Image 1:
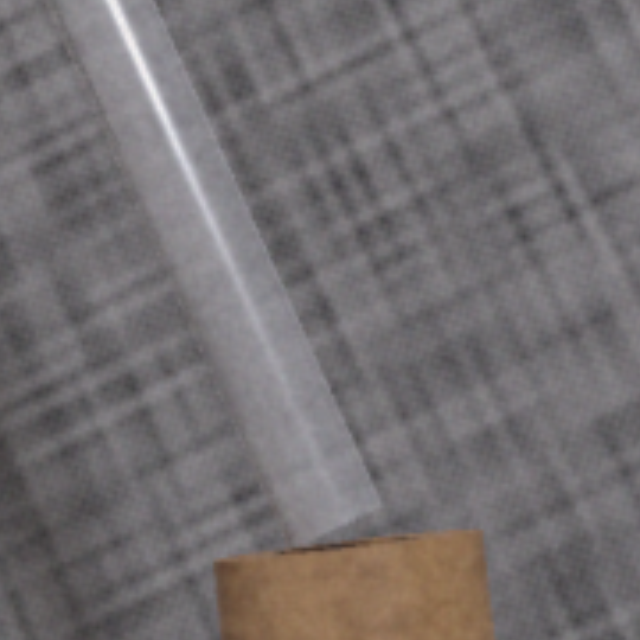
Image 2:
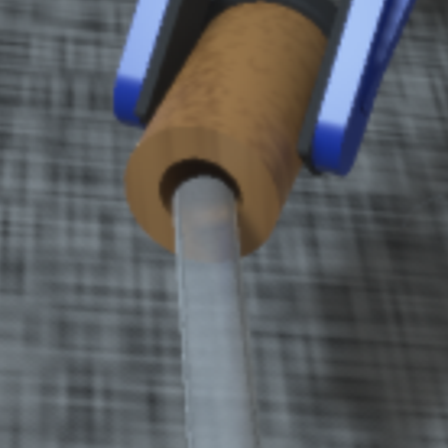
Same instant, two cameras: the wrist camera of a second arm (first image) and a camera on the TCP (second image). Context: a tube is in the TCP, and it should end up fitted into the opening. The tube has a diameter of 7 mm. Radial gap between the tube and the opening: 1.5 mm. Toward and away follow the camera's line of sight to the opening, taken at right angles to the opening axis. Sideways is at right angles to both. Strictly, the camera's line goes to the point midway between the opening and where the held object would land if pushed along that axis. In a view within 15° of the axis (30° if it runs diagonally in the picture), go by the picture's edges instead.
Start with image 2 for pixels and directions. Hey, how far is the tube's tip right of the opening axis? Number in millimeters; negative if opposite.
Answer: 1
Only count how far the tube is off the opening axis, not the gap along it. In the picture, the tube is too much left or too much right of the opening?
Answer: Too much right
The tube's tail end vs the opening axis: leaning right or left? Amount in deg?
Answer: right, 17.2 degrees
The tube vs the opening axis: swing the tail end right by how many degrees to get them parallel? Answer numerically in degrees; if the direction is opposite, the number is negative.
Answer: -17.2
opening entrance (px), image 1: [348, 544]
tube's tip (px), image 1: [336, 528]
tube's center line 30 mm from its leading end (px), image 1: [157, 130]
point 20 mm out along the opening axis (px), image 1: [317, 250]
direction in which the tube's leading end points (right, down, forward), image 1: [0.42, 0.89, -0.15]
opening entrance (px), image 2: [200, 195]
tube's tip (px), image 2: [203, 202]
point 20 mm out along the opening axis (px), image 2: [148, 296]
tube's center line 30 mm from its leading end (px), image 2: [218, 371]
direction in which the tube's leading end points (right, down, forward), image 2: [-0.07, -0.60, 0.80]
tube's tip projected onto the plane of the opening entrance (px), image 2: [206, 197]
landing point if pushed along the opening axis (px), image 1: [337, 546]
